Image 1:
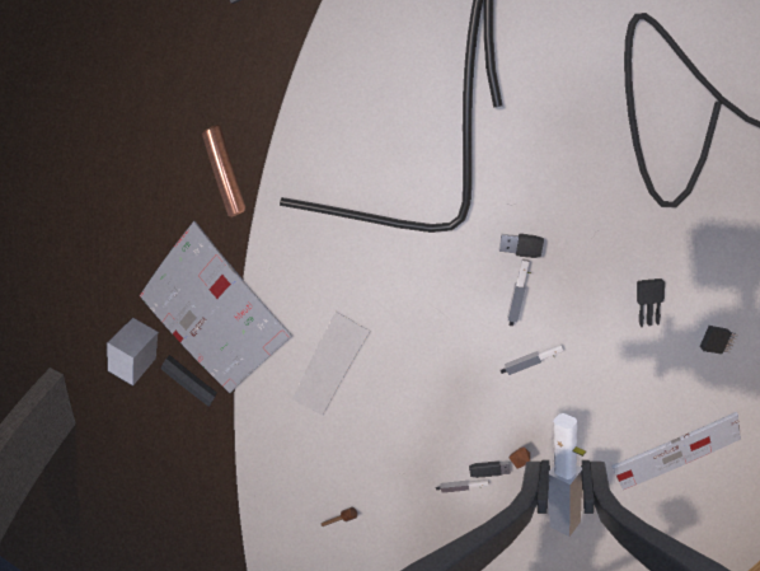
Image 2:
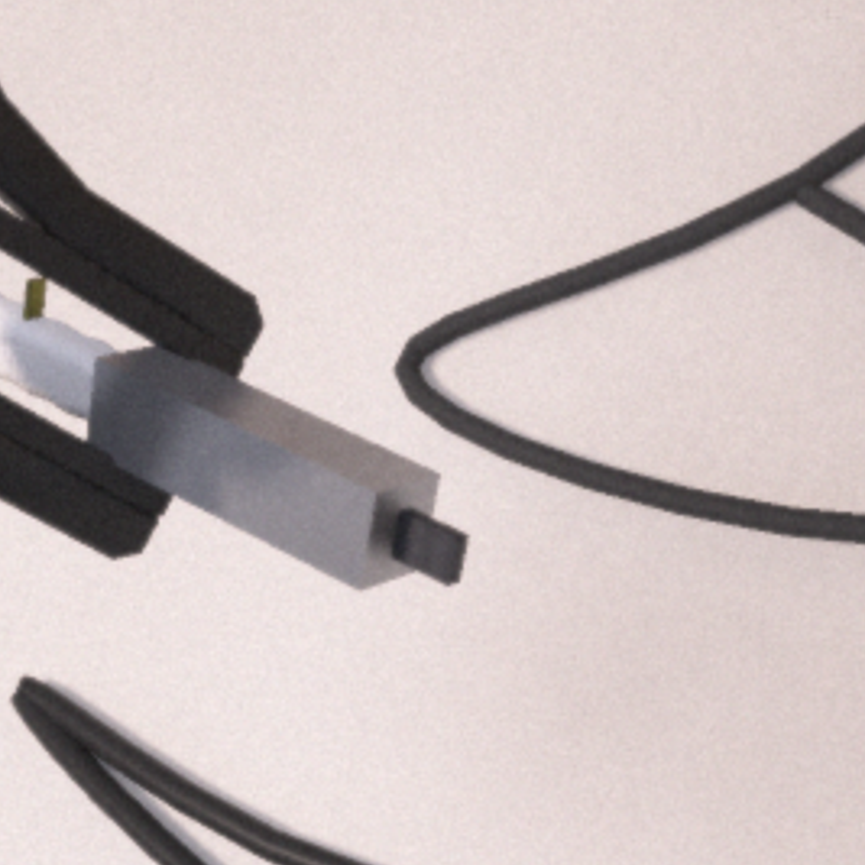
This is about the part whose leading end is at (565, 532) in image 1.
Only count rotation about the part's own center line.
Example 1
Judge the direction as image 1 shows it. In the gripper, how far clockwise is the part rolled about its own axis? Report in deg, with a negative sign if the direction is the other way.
32
